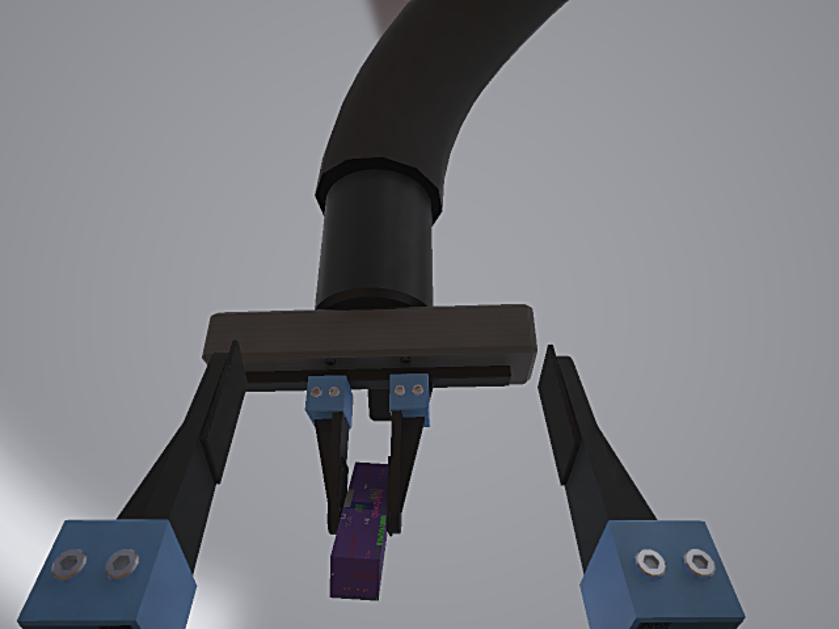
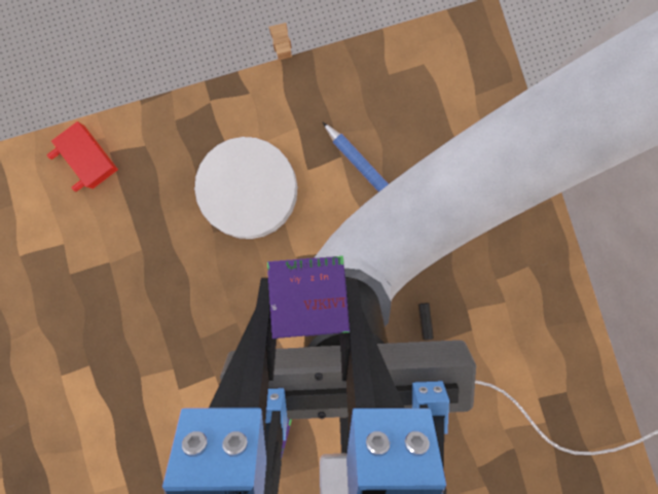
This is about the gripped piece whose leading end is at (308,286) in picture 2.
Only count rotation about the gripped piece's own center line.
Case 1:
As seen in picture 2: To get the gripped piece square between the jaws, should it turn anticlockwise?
no
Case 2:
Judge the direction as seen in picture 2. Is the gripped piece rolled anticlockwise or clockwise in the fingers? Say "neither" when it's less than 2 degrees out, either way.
anticlockwise
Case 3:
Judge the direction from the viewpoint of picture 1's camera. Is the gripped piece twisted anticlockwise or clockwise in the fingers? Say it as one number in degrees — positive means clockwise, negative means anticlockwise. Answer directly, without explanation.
5
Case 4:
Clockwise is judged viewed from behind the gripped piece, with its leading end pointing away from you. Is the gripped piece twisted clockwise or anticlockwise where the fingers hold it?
anticlockwise
